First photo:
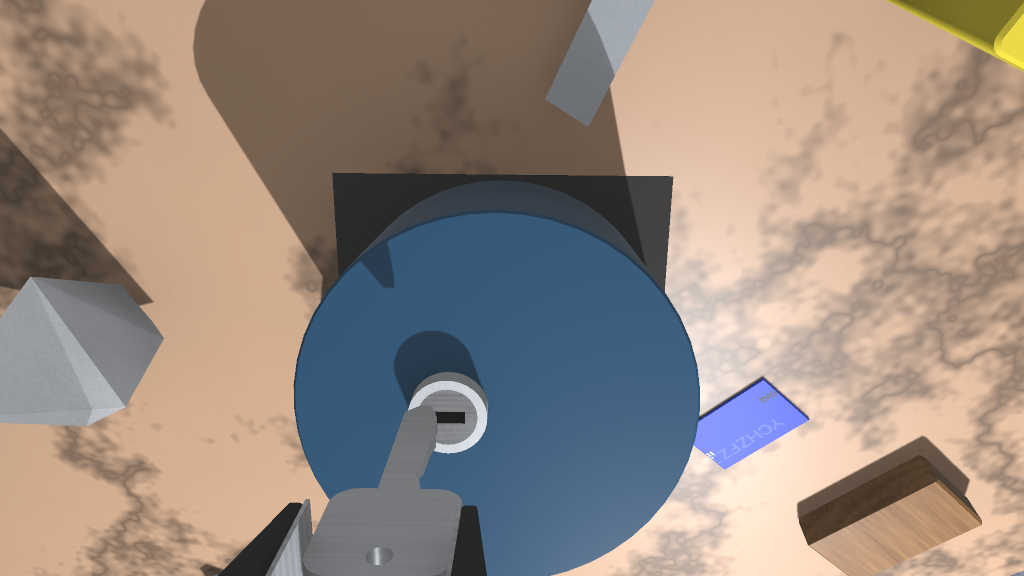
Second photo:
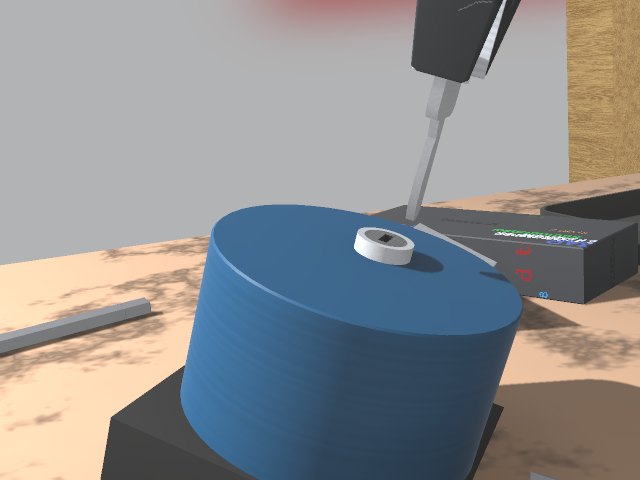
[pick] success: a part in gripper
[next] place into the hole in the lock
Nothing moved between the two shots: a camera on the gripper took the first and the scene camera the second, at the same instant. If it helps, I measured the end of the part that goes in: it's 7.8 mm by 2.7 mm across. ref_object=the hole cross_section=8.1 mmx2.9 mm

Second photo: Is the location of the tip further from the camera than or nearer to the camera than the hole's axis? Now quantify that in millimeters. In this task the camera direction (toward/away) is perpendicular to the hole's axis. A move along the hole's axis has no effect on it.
3 mm further
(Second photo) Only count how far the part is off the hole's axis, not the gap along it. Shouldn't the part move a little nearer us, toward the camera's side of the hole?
Yes
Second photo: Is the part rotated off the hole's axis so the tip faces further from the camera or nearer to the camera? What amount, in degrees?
0.0°
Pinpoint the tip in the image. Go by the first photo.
[425, 411]
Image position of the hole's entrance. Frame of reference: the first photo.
[447, 417]
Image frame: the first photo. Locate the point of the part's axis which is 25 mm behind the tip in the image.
[407, 472]
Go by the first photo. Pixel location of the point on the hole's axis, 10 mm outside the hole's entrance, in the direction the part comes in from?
[442, 438]
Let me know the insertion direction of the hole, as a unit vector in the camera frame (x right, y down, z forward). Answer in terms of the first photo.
[0.02, -0.28, 0.96]
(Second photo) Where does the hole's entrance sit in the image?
[385, 238]
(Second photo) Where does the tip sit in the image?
[410, 219]
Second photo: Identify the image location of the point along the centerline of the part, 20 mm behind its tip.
[427, 158]
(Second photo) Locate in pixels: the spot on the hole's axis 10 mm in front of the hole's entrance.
[393, 208]
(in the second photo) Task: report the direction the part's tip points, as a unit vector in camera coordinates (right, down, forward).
[-0.22, 0.92, 0.32]
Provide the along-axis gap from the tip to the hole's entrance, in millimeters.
7
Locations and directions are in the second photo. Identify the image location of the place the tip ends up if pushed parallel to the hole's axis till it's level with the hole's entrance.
[404, 240]
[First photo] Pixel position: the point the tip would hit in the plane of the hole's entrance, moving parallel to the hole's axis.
[429, 397]
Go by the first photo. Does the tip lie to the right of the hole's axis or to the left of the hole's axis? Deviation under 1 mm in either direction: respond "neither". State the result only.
Left
